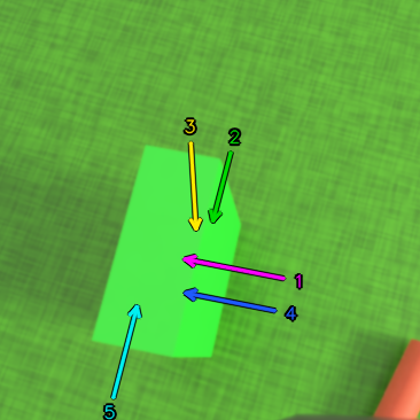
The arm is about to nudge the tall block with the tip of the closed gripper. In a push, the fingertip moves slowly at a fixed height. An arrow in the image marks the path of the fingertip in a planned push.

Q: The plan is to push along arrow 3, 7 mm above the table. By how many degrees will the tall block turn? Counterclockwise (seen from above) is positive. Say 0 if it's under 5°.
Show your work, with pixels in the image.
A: The push goes from [190, 143] to [196, 228].
In the image, it goes mostly down.
The center of mass is at [183, 268]. Projected to the push's height, it's at [198, 281].
The push's line passes through the center of mass.
Pushing down, through the center of mass, slides it with almost no turn.
Answer: 0
